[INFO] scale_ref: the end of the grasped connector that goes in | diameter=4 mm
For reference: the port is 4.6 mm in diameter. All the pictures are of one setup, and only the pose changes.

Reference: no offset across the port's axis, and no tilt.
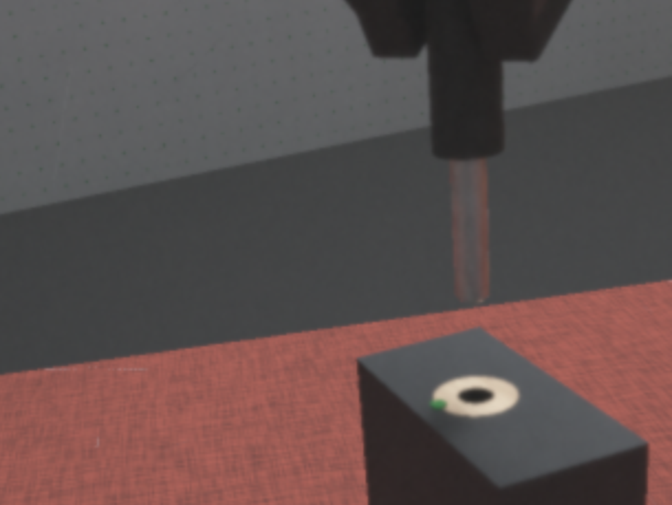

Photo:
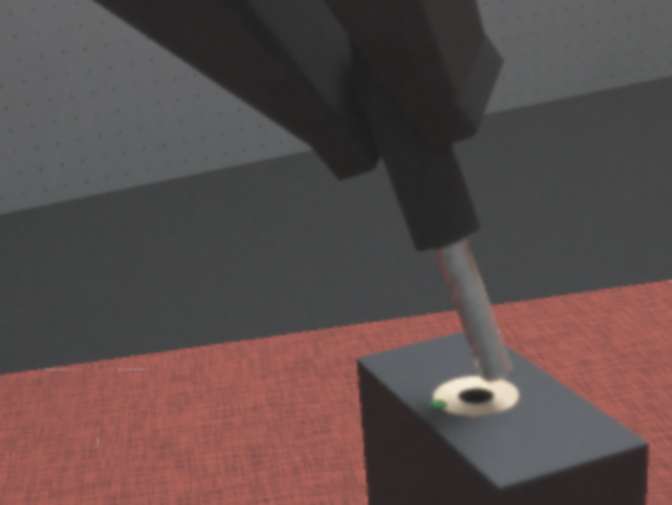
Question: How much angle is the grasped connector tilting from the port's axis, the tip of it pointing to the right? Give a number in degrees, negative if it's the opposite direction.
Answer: +17.4
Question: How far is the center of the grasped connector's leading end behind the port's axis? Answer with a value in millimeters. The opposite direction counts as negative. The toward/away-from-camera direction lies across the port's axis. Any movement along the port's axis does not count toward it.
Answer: -1.8
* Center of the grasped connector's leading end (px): (498, 377)
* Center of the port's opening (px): (475, 395)

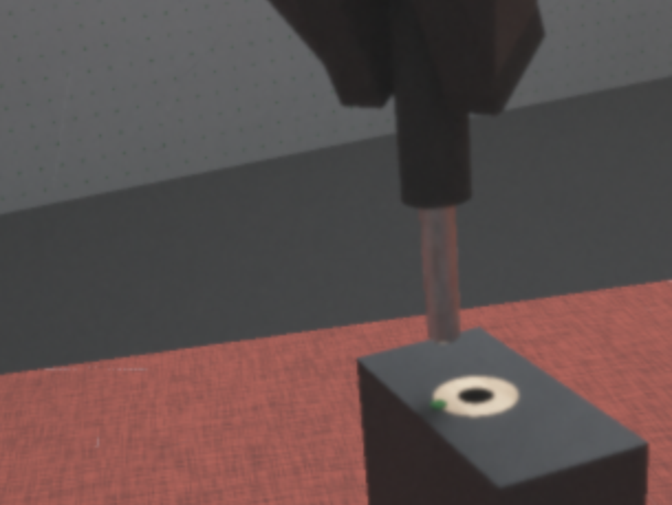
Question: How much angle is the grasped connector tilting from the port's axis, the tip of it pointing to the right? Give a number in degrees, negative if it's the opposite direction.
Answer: +0.5
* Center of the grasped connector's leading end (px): (444, 339)
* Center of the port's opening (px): (475, 395)

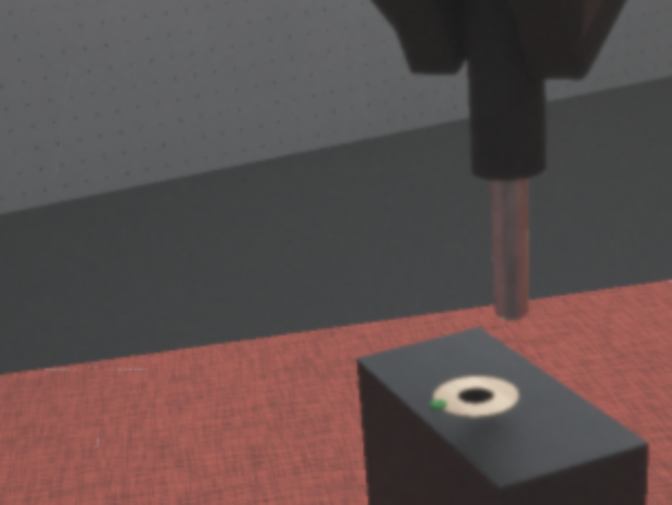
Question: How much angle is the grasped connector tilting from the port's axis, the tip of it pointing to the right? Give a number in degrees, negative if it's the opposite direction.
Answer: +0.4
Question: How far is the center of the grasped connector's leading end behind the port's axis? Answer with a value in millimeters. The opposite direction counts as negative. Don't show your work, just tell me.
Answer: -2.2
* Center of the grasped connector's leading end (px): (512, 315)
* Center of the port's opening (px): (475, 395)

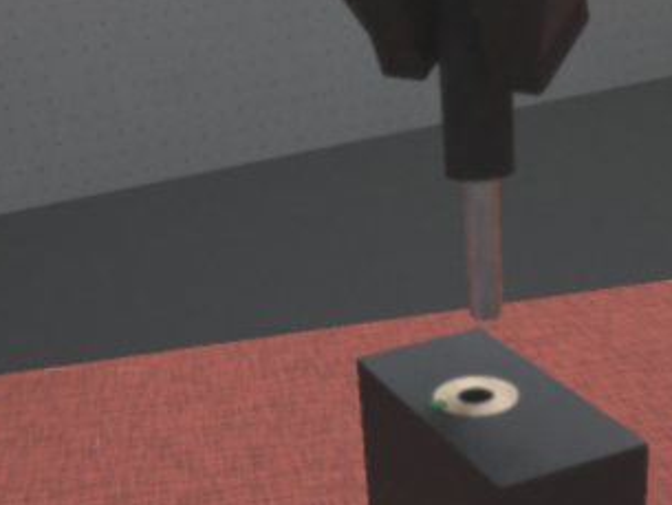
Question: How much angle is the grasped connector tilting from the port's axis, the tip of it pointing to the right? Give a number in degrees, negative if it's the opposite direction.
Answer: +0.8
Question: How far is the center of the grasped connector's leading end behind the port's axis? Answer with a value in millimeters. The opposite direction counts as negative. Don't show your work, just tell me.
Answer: +2.5
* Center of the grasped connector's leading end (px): (486, 318)
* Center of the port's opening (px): (475, 395)

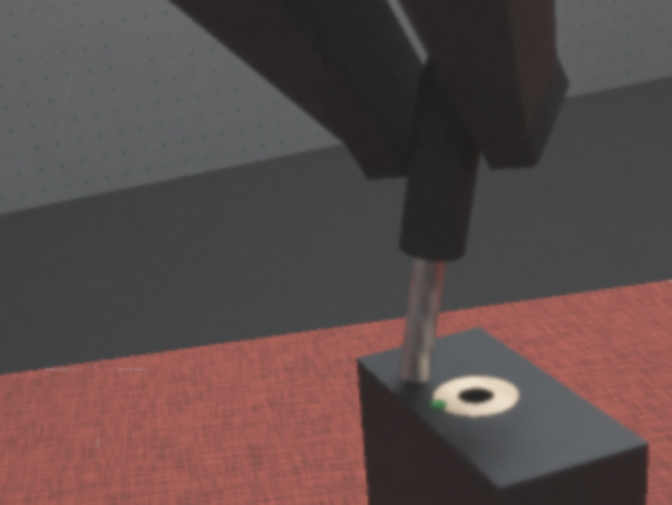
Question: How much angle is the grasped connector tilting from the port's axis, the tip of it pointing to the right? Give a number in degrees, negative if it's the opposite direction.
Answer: -9.9
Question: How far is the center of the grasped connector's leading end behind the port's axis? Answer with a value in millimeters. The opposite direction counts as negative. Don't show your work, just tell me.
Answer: +4.8
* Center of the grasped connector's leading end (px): (413, 378)
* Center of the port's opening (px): (475, 395)

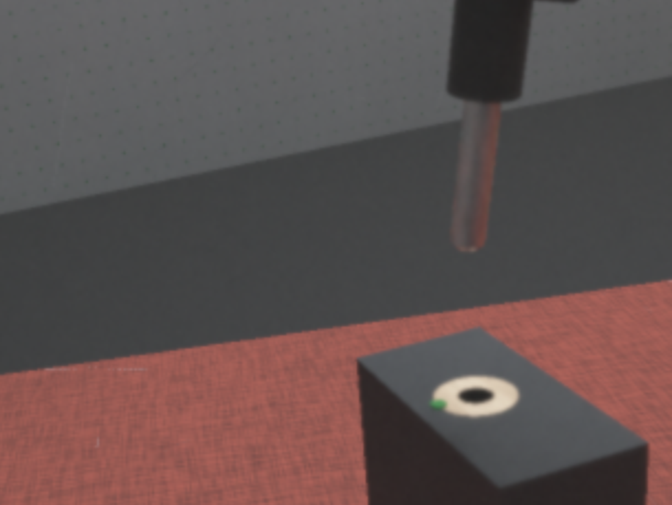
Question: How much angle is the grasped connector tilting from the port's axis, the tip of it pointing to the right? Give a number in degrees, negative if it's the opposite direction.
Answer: -7.6
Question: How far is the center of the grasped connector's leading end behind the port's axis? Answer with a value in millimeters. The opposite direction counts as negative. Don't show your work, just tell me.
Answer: -1.1
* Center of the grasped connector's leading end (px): (466, 246)
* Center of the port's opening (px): (475, 395)

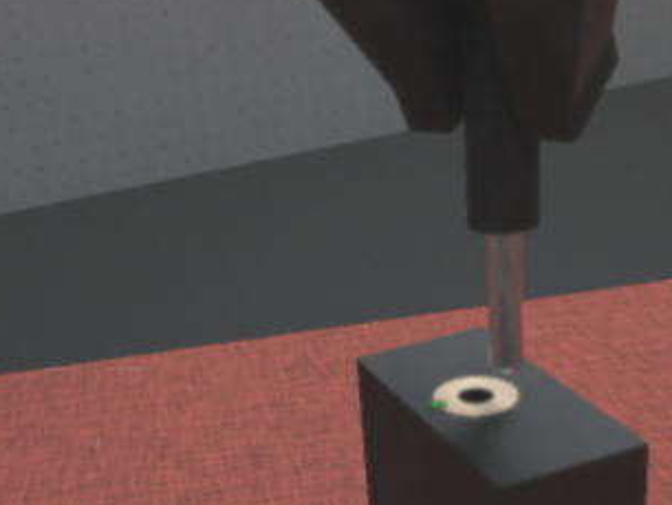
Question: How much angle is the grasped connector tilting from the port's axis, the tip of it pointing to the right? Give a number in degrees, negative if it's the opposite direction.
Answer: 0.0
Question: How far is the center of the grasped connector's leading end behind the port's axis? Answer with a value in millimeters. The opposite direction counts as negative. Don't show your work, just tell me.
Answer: -2.5
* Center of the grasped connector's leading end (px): (506, 367)
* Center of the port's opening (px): (475, 395)
